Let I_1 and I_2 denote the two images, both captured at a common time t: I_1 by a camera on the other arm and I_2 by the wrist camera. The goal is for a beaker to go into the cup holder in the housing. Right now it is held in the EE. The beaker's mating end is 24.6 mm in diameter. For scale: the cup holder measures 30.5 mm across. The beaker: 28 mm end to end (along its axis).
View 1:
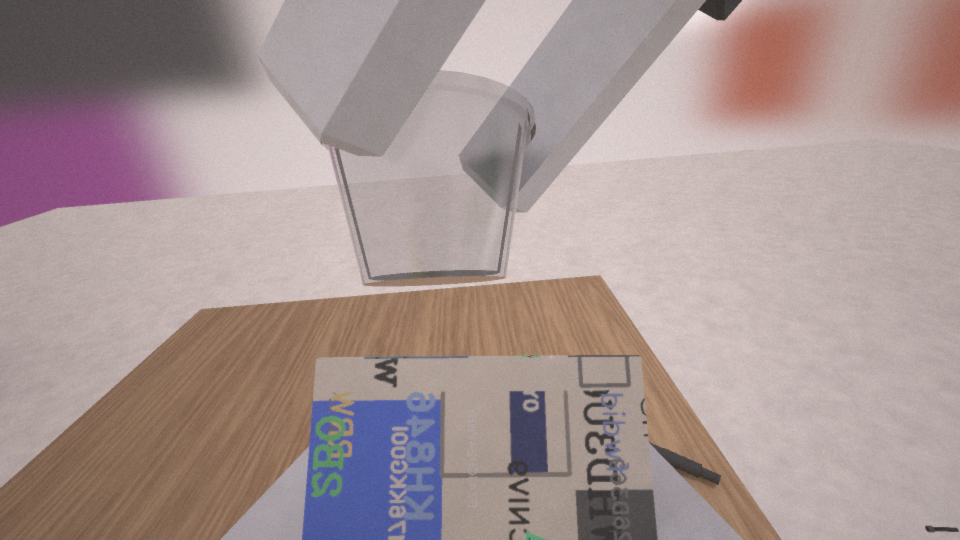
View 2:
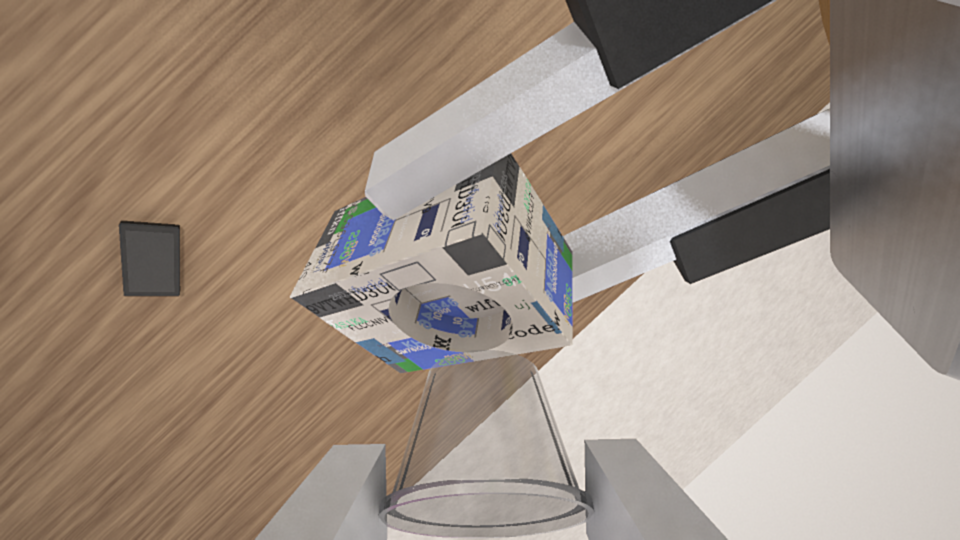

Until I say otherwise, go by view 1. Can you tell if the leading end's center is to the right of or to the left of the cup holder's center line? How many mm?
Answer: left, 6 mm
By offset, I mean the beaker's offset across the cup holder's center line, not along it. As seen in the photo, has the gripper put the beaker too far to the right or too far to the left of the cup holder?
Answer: It has put it too far to the left.
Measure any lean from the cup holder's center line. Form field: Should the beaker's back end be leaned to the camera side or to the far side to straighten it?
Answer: The back end should be leaned 8° to the far side.
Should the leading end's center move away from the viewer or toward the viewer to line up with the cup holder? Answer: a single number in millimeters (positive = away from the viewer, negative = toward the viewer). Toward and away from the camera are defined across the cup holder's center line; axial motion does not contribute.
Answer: 8
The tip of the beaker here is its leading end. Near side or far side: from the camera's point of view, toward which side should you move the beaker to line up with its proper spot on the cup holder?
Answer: Far side
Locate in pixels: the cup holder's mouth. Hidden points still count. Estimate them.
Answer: (469, 359)
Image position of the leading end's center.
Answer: (435, 281)
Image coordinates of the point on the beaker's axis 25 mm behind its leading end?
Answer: (429, 142)
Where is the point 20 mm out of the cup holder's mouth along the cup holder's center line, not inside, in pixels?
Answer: (469, 255)
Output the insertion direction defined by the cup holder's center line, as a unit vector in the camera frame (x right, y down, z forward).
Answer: [0.01, 0.97, -0.22]
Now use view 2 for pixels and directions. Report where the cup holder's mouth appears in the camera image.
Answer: (450, 321)
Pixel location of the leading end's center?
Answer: (483, 378)
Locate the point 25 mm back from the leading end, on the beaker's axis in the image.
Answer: (486, 503)
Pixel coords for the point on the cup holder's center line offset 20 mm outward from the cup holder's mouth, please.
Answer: (433, 400)
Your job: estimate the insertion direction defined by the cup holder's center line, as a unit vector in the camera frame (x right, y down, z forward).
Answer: [0.14, -0.77, 0.62]
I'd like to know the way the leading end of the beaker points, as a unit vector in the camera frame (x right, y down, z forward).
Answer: [-0.02, -0.75, 0.66]
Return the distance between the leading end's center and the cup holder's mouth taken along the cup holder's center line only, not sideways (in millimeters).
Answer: 13 mm
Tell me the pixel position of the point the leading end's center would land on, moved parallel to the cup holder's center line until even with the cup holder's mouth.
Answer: (490, 327)
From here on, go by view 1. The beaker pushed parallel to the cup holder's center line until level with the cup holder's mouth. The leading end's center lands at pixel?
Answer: (434, 358)
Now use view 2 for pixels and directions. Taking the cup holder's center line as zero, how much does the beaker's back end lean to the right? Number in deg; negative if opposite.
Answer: 8
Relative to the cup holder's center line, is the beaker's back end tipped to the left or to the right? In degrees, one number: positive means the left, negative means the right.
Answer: -8
